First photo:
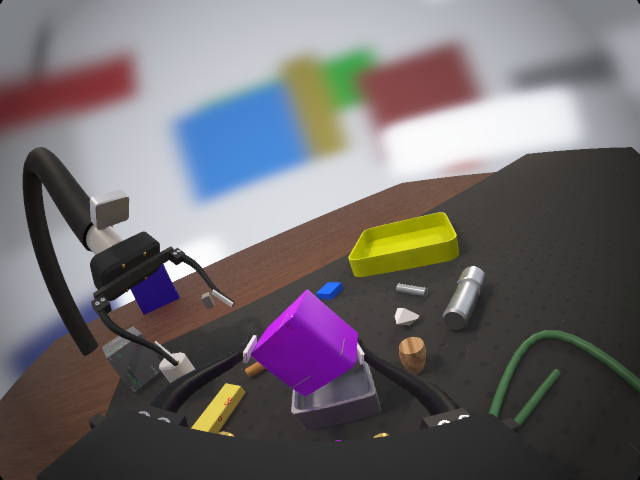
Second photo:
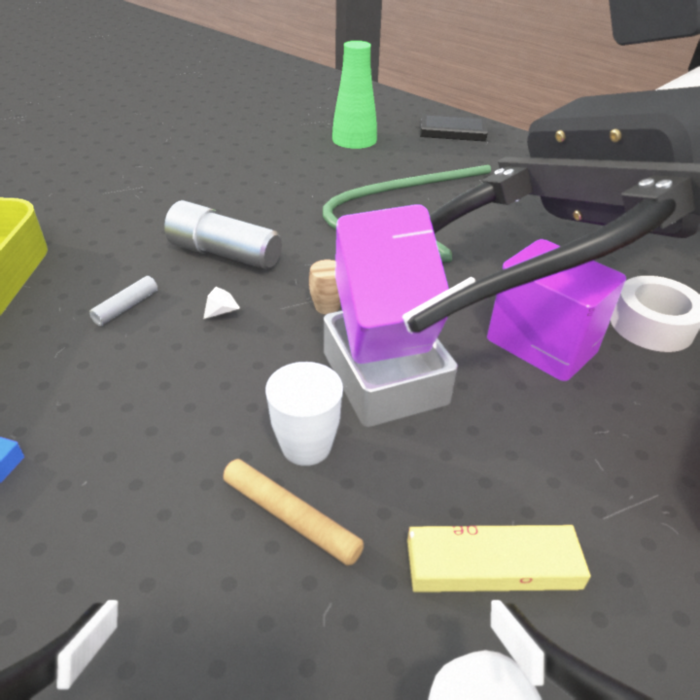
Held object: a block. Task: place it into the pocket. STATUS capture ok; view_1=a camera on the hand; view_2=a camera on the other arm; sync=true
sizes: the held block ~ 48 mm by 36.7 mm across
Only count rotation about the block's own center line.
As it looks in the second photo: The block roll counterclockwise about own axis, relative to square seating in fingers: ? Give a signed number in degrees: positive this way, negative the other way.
-20
